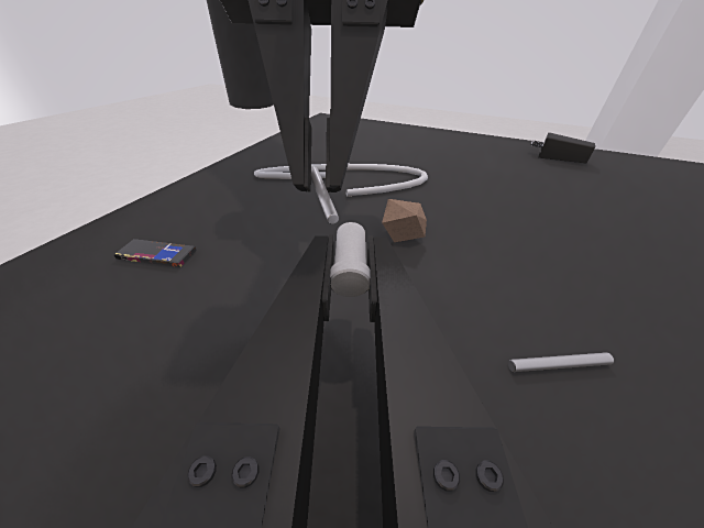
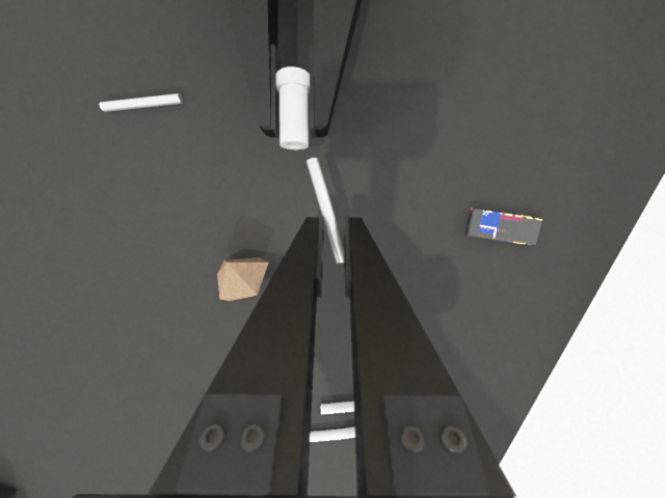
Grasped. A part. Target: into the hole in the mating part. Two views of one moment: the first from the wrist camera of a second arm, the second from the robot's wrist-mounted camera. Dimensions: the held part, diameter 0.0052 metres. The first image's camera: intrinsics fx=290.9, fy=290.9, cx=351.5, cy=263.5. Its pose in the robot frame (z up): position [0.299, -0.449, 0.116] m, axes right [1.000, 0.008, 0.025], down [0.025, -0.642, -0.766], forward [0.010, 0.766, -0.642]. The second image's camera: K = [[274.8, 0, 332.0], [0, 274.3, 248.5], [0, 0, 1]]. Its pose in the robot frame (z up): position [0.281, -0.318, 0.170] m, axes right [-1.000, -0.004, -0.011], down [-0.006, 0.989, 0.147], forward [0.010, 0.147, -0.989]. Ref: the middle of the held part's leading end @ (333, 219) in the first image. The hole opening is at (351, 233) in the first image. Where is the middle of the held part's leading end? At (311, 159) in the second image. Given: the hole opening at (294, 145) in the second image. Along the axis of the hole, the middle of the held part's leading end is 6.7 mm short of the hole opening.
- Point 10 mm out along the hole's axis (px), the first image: (351, 219)
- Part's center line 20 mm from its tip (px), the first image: (323, 195)
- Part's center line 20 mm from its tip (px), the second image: (325, 204)
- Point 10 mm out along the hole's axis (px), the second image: (294, 168)
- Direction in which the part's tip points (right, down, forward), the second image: [-0.29, -0.96, -0.06]
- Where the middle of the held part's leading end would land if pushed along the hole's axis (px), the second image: (311, 143)
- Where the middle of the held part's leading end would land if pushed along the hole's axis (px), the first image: (332, 228)
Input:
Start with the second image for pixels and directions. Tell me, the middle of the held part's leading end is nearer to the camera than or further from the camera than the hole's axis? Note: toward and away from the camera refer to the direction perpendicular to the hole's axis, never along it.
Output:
Nearer
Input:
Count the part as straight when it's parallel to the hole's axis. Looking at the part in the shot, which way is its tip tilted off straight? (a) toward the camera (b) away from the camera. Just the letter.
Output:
b
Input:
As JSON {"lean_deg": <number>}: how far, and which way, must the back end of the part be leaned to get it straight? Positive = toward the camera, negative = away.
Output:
{"lean_deg": -2}
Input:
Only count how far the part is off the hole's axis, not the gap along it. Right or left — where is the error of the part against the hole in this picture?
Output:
Right
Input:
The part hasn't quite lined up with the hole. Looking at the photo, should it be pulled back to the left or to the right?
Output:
It should be pulled back to the left.
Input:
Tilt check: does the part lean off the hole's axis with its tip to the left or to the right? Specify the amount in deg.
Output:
Left, 17°
